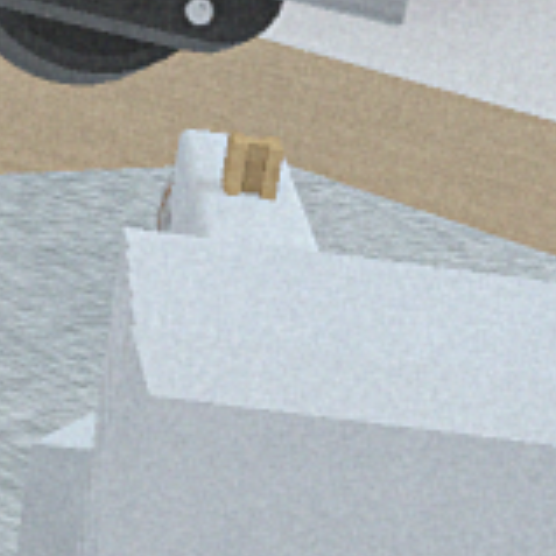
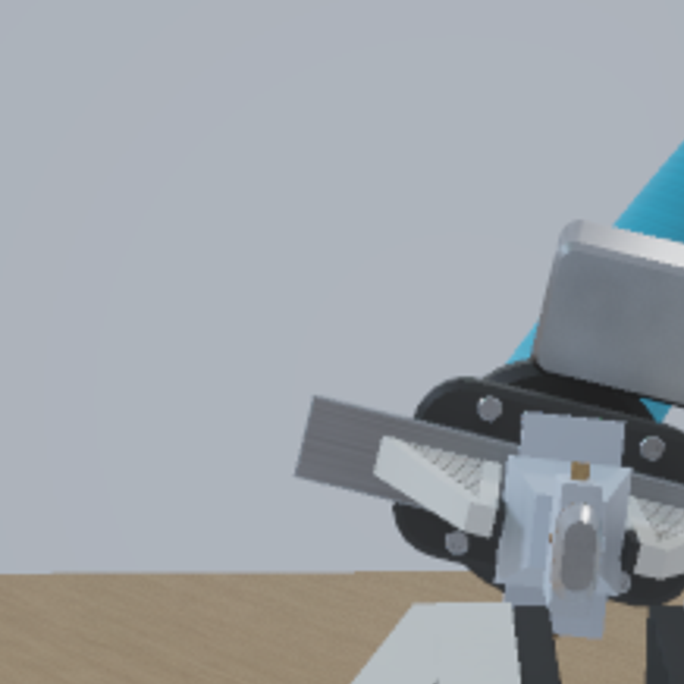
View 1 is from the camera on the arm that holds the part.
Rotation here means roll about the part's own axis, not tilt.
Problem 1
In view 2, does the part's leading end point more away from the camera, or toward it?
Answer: Toward
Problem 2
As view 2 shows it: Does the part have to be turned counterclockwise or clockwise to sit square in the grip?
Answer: Clockwise
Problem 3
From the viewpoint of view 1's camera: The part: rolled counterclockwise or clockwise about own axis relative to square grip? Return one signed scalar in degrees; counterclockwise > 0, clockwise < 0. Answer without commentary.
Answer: -8
